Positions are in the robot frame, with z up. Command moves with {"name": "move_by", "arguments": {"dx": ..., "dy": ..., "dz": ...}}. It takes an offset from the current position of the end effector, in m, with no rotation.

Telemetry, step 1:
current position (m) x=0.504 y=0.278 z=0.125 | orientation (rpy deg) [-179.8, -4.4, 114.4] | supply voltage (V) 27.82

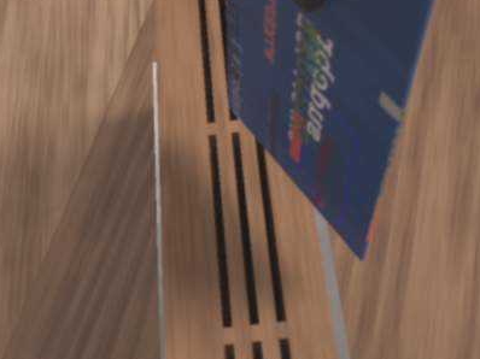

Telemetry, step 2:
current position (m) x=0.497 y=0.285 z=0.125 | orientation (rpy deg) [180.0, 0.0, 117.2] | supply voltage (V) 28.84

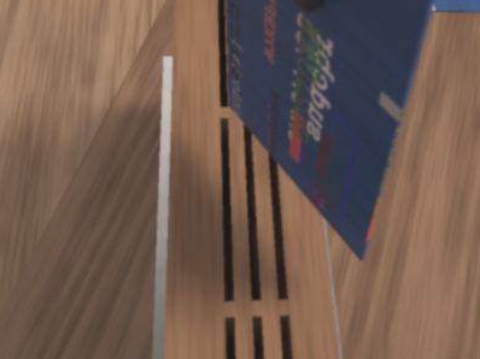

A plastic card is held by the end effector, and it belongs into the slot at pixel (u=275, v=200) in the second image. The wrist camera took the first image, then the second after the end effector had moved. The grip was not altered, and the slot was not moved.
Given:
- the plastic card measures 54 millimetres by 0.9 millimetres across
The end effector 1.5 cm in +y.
{"name": "move_by", "arguments": {"dx": 0.000, "dy": 0.015, "dz": 0.000}}
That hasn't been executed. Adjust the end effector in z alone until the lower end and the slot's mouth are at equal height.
{"name": "move_by", "arguments": {"dx": 0.000, "dy": 0.000, "dz": -0.012}}
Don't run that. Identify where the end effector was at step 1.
x=0.504 y=0.278 z=0.125
